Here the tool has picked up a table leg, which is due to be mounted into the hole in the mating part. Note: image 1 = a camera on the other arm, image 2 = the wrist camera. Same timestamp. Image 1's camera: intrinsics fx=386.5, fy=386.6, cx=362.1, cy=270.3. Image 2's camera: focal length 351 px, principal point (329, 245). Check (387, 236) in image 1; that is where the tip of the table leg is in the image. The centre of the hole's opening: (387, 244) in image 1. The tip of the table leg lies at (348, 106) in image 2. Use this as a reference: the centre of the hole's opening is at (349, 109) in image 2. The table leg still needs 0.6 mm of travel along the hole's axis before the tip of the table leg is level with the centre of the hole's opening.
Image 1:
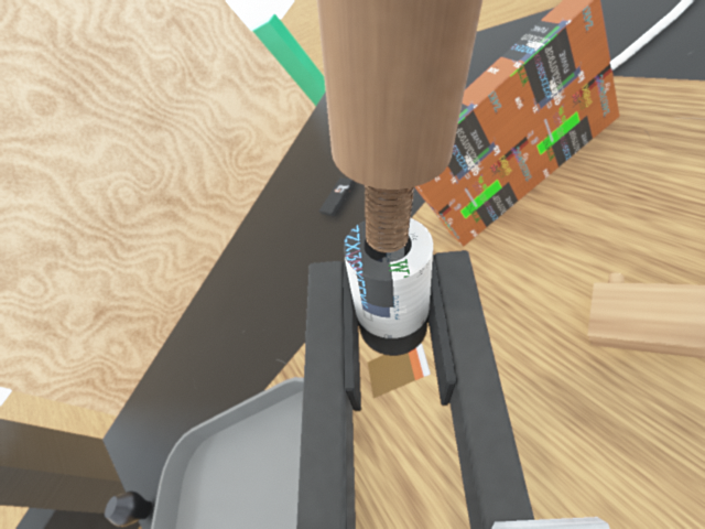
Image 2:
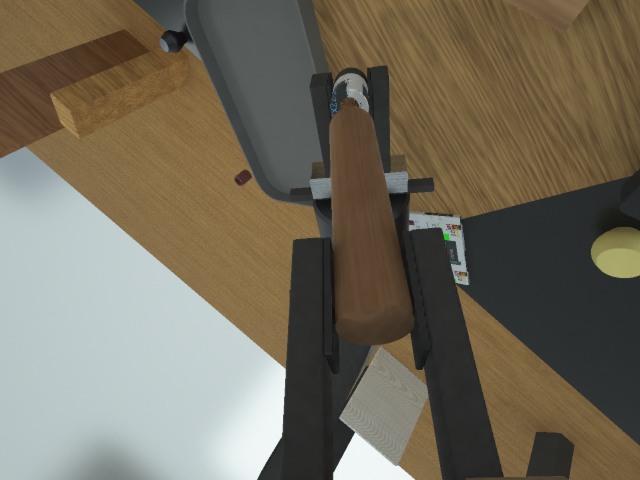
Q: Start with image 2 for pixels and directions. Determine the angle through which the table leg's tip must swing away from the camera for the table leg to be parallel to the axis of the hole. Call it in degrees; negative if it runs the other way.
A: +2.6

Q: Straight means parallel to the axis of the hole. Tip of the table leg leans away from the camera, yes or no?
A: No
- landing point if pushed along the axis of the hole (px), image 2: (348, 105)
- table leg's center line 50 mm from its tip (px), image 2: (355, 158)
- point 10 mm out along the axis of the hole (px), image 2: (348, 117)
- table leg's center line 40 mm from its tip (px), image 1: (396, 54)
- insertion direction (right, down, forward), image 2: [0.07, -0.69, 0.72]
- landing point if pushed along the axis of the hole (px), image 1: (387, 238)

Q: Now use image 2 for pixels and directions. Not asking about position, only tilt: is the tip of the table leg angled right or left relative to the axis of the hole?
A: left

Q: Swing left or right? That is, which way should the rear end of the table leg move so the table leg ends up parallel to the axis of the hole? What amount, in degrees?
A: left, 4.8°
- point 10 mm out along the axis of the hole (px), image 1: (385, 211)
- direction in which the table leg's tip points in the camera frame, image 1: [0.02, 0.59, 0.81]

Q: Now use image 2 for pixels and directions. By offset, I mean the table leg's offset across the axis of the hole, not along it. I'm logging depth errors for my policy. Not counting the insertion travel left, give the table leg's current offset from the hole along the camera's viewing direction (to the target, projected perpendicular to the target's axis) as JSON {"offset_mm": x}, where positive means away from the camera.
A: {"offset_mm": -1.8}

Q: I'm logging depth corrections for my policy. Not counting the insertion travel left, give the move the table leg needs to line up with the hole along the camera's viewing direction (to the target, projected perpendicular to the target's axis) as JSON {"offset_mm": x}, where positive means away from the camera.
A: {"offset_mm": 1.8}
